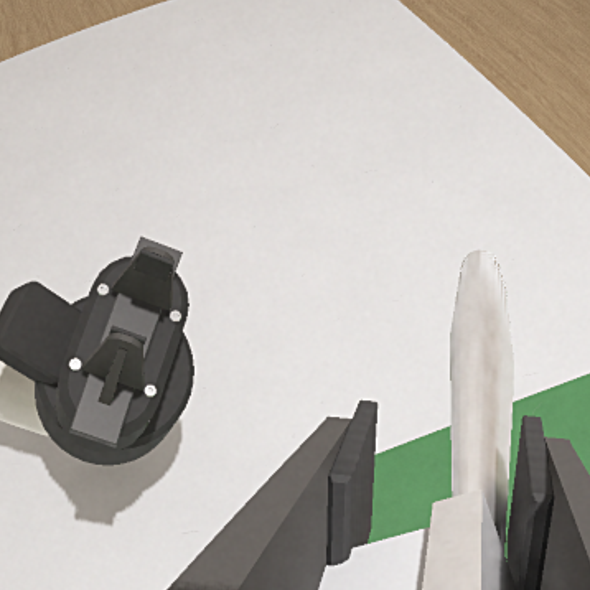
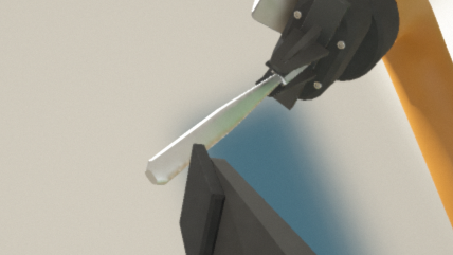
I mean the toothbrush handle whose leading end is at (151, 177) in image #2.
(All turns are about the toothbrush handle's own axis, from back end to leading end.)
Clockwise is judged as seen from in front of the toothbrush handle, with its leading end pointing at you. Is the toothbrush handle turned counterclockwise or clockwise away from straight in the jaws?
Clockwise
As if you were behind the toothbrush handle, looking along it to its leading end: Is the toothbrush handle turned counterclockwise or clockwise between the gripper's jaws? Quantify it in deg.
23° counterclockwise
